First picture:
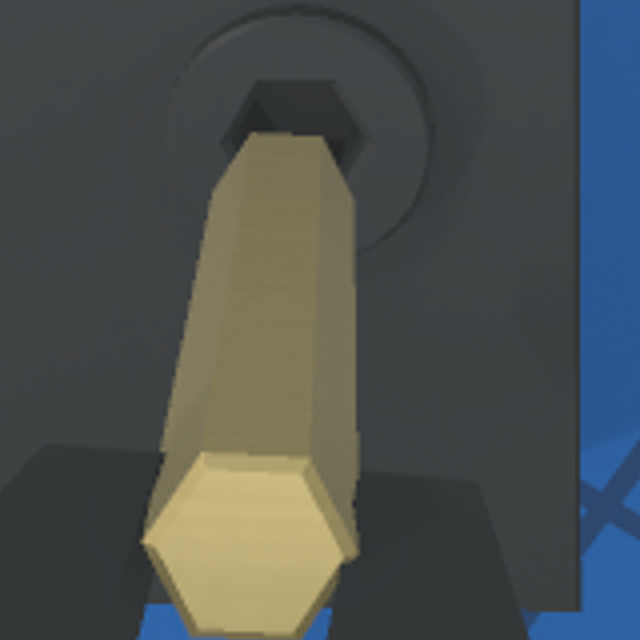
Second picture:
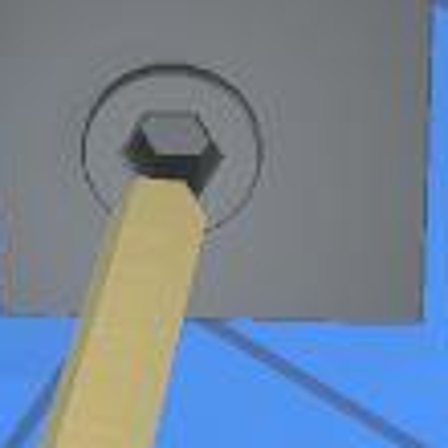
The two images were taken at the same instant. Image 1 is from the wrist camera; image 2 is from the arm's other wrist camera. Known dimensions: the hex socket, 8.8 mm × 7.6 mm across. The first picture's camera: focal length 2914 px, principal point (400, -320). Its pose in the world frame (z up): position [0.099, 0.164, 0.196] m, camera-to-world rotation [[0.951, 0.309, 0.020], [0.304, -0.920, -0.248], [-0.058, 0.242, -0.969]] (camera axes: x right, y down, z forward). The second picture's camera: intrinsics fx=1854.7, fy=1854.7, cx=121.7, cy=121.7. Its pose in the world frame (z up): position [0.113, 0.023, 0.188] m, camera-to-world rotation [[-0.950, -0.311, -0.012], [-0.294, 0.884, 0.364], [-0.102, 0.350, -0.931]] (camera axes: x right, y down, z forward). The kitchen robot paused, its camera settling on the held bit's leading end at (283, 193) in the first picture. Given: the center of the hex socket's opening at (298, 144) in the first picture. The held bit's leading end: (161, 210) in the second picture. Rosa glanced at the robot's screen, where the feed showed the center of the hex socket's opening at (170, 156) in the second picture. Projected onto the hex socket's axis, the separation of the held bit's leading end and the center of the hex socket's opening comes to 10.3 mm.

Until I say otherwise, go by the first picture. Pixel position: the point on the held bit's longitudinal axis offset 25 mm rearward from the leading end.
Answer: (273, 301)

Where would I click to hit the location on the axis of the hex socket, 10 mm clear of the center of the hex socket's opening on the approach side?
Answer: (283, 209)

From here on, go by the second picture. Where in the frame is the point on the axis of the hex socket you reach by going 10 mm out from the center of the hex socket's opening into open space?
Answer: (161, 196)

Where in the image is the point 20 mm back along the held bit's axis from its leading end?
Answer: (122, 348)

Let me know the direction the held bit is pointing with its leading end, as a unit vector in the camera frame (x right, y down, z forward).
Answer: [0.17, -0.52, 0.83]

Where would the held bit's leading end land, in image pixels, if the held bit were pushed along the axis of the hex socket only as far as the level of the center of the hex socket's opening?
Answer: (169, 167)

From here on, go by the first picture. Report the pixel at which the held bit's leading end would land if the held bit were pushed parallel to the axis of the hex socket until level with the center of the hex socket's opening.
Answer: (299, 126)

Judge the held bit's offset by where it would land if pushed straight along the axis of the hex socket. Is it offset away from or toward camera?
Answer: Toward

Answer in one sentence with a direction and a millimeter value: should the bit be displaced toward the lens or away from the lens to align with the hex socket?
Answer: It should be displaced 1.2 mm away from the lens.

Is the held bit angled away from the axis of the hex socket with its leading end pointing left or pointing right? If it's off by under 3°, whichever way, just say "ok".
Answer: ok

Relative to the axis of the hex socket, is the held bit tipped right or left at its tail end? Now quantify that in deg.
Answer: 2° right

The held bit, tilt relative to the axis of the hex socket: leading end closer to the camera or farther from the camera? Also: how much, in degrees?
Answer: 12° farther

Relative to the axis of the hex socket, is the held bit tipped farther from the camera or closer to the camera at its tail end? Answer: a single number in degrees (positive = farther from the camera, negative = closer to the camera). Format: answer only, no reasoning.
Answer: -12

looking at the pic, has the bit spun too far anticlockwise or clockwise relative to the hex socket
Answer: clockwise

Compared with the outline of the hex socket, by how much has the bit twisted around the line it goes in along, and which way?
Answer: Clockwise, 4°.

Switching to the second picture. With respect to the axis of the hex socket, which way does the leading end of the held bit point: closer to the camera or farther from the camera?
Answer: Closer

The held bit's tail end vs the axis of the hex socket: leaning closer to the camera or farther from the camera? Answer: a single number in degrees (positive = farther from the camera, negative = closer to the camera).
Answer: 12
